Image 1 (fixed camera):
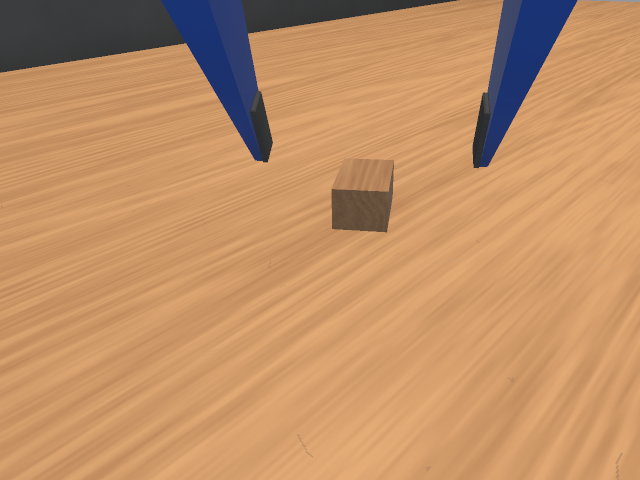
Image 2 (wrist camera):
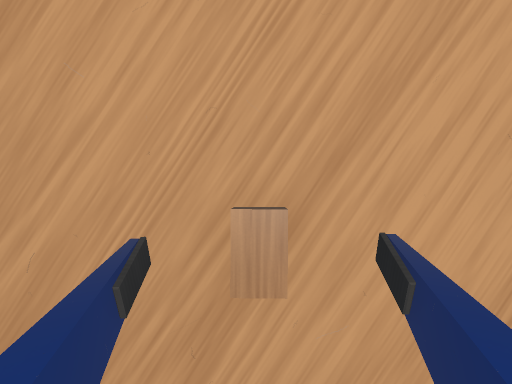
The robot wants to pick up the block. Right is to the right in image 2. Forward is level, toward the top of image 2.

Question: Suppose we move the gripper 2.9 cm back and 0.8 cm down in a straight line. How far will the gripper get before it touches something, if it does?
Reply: All the way
